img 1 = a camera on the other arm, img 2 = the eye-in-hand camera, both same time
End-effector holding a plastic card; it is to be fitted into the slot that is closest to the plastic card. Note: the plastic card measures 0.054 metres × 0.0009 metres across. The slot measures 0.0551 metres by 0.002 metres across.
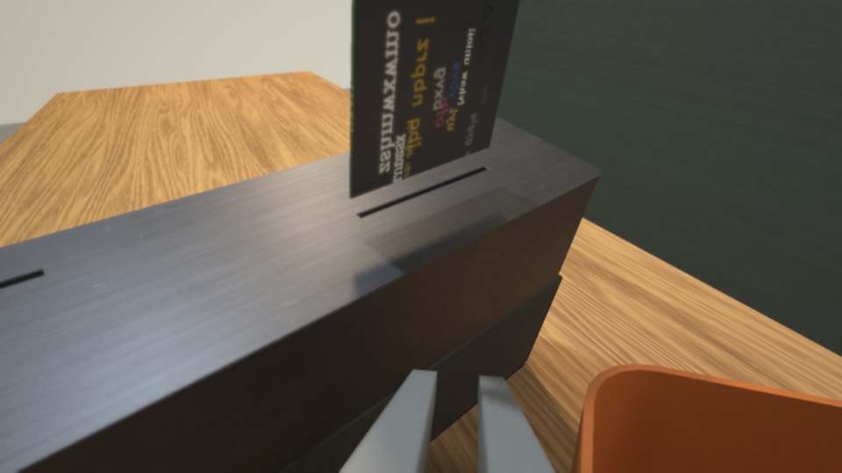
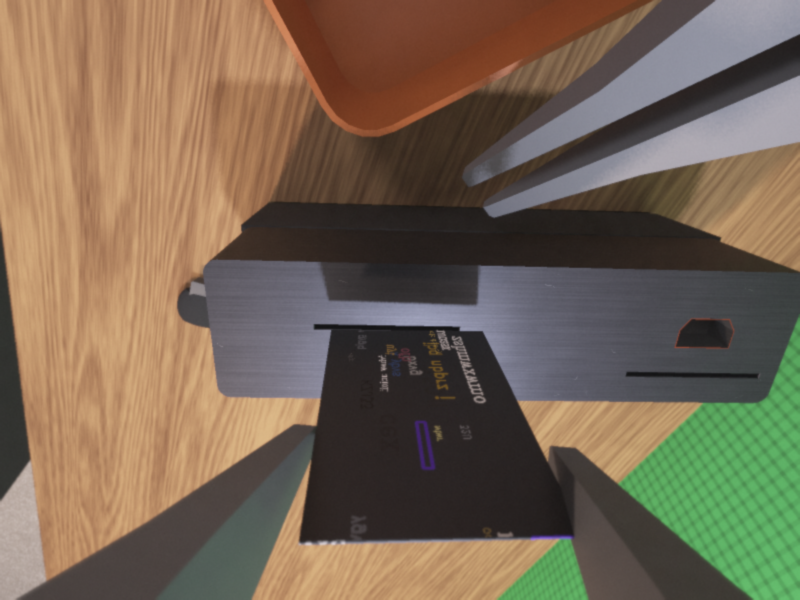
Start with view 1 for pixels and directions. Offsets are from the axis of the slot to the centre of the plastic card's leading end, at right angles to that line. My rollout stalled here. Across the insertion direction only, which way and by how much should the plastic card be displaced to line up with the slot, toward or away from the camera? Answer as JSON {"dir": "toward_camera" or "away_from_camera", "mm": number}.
{"dir": "away_from_camera", "mm": 7.8}
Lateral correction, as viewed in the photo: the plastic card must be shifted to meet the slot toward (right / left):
Right
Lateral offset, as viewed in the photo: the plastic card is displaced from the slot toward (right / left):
Left
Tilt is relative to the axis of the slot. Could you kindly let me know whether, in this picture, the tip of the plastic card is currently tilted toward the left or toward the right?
The tip is tilted toward the right.
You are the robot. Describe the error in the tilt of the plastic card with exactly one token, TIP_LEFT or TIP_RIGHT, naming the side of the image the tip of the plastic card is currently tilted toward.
TIP_RIGHT
